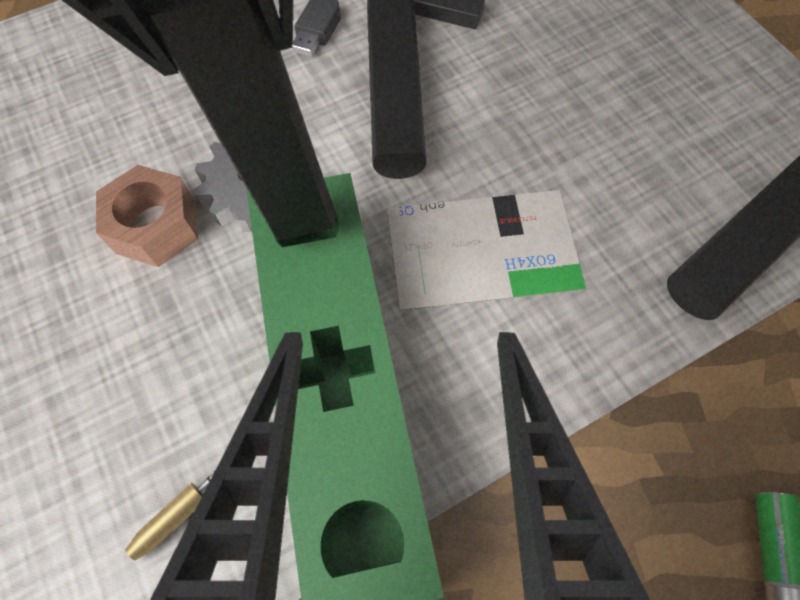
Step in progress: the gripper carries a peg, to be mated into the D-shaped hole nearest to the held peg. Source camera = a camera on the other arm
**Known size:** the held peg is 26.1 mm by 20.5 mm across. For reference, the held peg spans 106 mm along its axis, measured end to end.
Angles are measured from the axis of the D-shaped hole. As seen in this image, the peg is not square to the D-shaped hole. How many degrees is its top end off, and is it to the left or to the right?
4 degrees, to the left

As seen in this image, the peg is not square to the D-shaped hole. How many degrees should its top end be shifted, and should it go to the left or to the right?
4 degrees, to the right

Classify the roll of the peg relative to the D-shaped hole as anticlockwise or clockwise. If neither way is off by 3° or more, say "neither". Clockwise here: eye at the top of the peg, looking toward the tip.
neither

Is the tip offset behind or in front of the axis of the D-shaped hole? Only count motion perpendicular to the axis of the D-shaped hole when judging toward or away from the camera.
In front

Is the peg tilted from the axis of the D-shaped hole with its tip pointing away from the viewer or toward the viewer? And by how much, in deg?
0°
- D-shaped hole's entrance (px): [306, 225]
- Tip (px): [302, 218]
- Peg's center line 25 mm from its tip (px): [286, 182]
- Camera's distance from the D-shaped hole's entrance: 24.9 cm
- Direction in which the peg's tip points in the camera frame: [0.07, 0.37, 0.92]
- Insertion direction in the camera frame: [0.01, 0.40, 0.92]
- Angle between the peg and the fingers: 8°
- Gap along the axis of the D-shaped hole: 12.0 mm
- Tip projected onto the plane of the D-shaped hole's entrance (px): [307, 233]
